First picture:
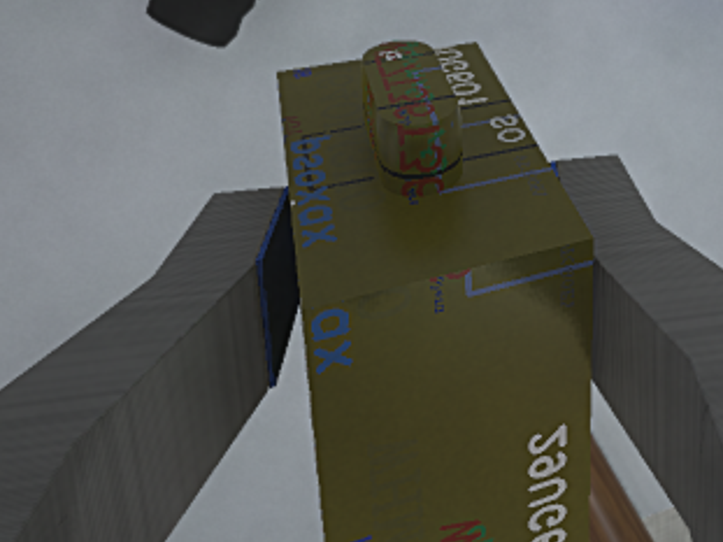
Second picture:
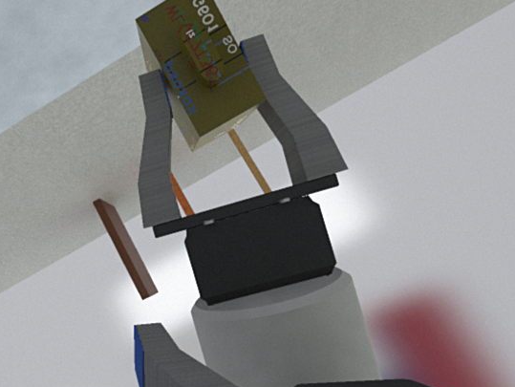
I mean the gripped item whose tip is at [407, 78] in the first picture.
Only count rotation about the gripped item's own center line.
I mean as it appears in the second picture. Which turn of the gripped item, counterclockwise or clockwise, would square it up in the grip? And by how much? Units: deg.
Clockwise, 13°
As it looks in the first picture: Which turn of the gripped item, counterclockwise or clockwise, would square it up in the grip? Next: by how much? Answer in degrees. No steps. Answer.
Clockwise, 13°
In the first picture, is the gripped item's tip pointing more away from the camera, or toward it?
Toward
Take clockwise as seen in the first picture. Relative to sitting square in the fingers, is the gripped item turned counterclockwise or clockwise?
Counterclockwise
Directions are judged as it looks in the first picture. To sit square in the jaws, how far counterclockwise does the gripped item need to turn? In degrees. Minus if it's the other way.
-13
